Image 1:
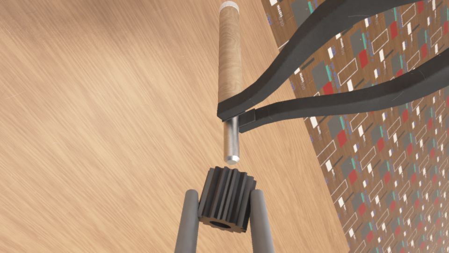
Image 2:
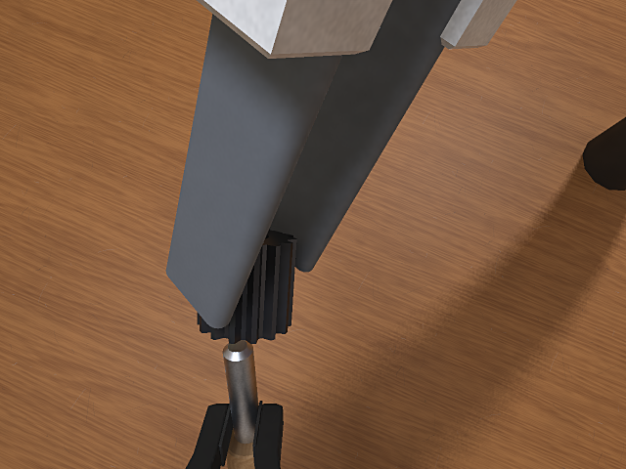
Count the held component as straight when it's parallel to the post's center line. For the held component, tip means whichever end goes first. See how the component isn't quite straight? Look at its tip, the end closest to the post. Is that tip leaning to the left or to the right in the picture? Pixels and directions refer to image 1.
Right
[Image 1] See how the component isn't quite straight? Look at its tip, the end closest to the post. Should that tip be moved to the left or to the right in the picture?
Left
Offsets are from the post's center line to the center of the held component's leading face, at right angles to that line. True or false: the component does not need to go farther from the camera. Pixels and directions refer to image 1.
False
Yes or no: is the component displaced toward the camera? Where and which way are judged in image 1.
Yes
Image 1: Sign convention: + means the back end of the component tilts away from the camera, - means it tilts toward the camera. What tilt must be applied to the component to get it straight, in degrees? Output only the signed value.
-6
